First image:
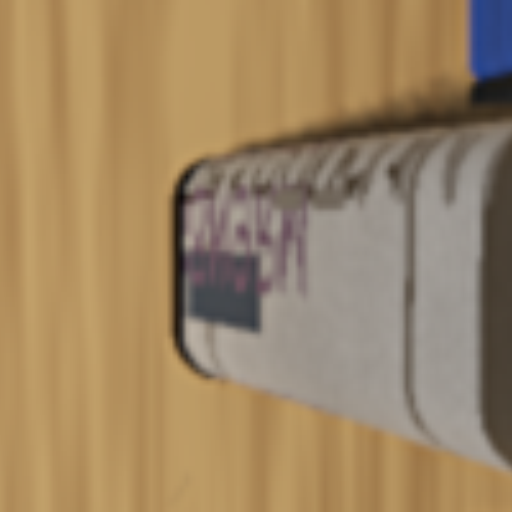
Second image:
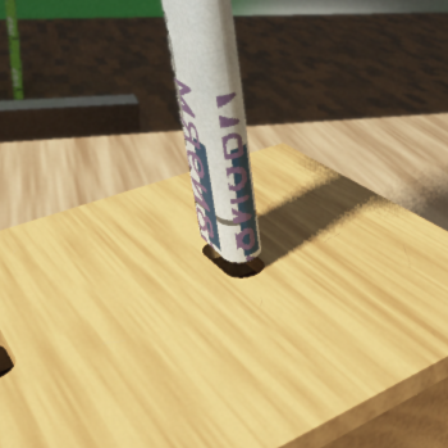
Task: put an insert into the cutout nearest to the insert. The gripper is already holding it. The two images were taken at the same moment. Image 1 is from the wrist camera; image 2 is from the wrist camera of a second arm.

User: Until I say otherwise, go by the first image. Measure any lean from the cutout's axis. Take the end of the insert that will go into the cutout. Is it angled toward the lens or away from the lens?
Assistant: Away from the lens

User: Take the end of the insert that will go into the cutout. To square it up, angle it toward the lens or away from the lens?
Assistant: Toward the lens

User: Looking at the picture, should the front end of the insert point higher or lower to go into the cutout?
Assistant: lower
